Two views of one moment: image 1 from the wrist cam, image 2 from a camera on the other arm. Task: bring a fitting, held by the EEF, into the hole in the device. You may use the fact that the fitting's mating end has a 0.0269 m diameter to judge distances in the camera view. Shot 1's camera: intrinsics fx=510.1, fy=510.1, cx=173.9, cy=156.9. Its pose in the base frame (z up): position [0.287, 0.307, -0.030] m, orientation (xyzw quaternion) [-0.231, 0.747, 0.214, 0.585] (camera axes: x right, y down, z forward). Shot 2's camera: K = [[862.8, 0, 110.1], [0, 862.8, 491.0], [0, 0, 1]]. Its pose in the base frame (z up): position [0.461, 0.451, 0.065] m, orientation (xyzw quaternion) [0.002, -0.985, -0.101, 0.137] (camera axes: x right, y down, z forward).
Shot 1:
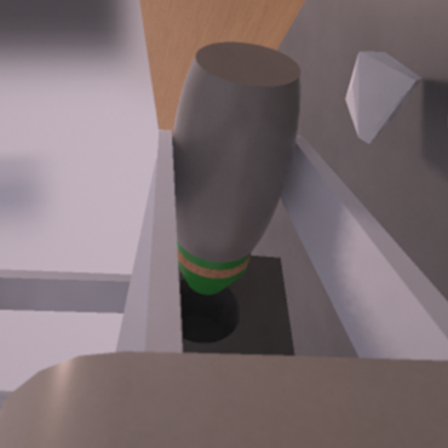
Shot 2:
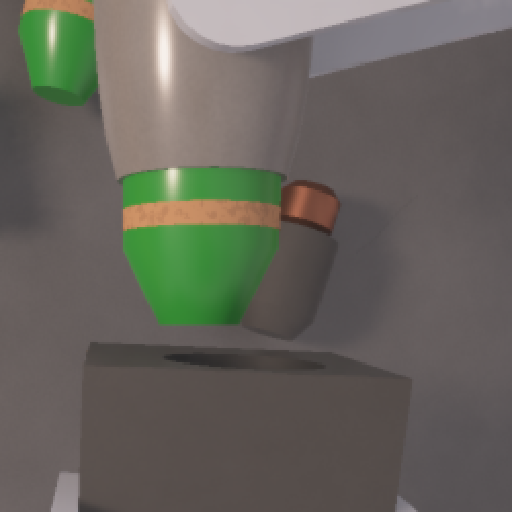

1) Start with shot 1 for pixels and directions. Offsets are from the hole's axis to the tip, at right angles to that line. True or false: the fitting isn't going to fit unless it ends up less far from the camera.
True
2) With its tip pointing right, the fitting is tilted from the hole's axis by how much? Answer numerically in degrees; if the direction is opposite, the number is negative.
-2
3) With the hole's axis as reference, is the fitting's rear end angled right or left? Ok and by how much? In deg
right, 2 deg
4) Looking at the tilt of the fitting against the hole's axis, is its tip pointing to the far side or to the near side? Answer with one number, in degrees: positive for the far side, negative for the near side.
-3
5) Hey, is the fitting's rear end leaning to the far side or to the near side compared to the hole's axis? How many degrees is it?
far side, 3 deg
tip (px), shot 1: (205, 279)
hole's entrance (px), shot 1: (200, 308)
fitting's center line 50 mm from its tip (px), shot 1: (227, 169)
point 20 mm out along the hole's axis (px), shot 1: (206, 271)
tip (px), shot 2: (198, 324)
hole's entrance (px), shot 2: (243, 361)
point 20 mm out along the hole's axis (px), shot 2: (252, 244)
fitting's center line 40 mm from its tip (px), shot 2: (202, 82)
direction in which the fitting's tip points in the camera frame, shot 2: [0.00, 0.98, 0.20]
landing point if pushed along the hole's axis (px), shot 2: (196, 358)
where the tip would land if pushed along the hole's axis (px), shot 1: (204, 290)
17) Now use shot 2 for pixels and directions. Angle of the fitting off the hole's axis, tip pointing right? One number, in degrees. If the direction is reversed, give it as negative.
3
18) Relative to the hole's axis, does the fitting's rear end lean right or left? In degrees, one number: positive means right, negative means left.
-3
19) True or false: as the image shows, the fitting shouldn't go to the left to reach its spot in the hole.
True
